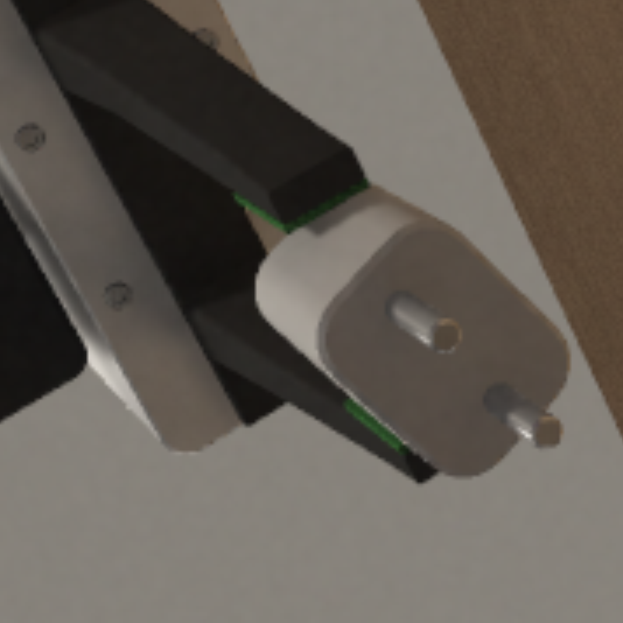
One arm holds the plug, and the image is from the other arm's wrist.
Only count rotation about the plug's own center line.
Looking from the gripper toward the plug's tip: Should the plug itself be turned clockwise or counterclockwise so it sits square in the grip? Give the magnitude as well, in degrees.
18.2° counterclockwise

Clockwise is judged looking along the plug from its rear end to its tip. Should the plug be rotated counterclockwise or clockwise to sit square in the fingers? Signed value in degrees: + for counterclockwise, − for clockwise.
+18.2

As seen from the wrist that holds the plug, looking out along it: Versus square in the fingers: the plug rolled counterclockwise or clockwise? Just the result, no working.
Clockwise

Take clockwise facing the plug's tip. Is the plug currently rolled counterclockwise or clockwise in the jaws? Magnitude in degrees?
18.2° counterclockwise
